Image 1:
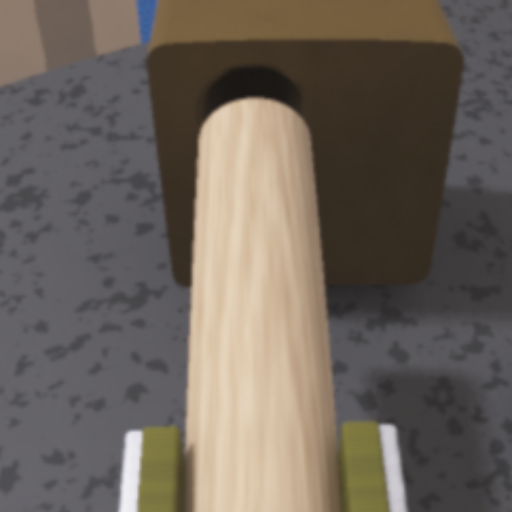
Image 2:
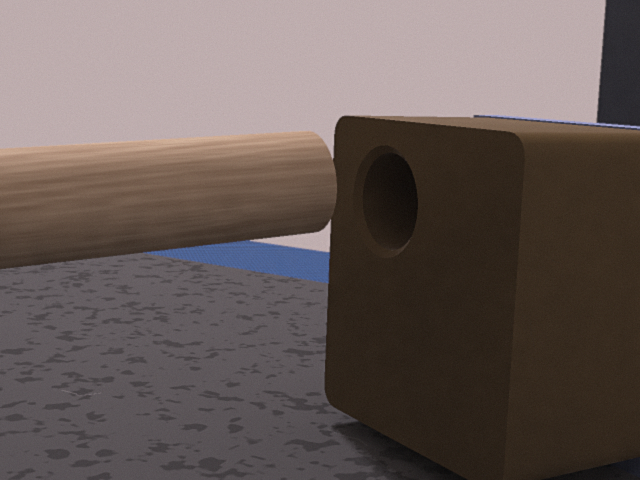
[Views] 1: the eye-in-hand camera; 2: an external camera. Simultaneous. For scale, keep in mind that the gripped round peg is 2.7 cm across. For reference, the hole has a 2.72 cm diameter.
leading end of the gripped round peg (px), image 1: (254, 143)
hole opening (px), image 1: (253, 112)
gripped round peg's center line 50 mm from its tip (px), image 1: (258, 291)
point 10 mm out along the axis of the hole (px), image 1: (254, 132)
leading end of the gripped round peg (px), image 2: (309, 181)
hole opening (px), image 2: (384, 201)
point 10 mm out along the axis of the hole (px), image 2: (353, 202)
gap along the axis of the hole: 24 mm
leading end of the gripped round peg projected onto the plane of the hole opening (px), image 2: (385, 180)
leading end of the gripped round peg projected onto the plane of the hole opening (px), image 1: (253, 94)
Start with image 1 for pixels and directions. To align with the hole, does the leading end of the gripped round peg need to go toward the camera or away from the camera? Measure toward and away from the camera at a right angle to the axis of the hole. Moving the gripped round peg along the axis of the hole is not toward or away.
away
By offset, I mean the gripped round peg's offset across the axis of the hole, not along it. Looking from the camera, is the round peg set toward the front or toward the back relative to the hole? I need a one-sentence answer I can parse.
It is set toward the front.
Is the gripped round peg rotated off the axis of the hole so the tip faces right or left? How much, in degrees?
0°
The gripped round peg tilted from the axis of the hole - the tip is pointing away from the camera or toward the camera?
toward
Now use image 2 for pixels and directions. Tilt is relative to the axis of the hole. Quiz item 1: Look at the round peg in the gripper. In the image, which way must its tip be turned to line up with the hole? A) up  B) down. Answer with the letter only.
B
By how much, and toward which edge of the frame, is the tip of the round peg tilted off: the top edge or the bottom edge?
3° toward the top edge
